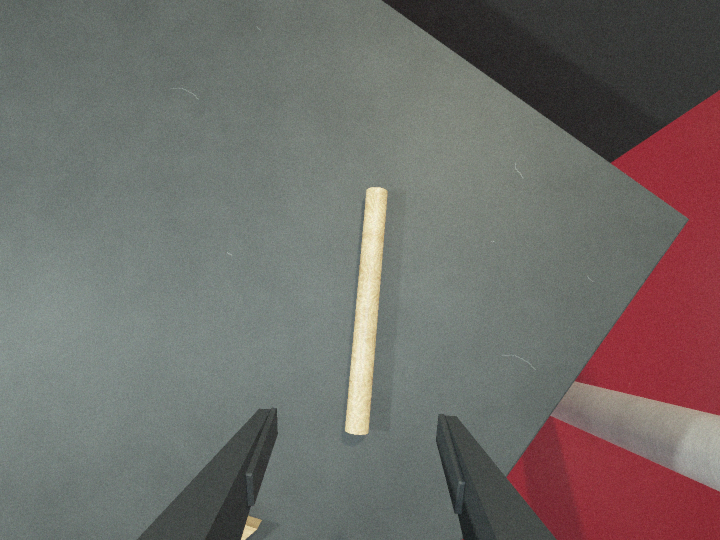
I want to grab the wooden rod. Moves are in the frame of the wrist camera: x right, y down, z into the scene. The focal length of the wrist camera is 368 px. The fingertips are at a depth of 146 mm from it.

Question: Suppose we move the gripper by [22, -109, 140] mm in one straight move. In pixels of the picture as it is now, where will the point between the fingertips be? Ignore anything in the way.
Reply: [386, 207]

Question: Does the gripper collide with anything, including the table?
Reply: No

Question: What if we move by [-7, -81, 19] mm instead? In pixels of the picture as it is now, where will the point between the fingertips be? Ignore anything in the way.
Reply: [342, 225]

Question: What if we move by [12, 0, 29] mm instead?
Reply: [383, 397]

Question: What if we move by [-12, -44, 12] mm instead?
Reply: [330, 309]

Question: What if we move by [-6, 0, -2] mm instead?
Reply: [340, 425]

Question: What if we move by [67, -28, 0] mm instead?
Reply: [525, 353]

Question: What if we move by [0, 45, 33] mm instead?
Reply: [357, 486]

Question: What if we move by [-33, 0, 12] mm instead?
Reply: [279, 411]

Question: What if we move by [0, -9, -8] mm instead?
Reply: [356, 409]
